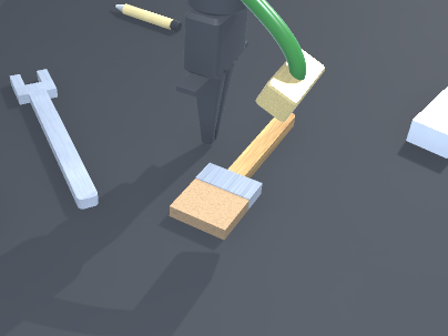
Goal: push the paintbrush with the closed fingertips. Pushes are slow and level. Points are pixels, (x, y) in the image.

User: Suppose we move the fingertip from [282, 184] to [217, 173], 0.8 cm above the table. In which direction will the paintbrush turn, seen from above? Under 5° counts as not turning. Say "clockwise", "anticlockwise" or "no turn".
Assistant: no turn
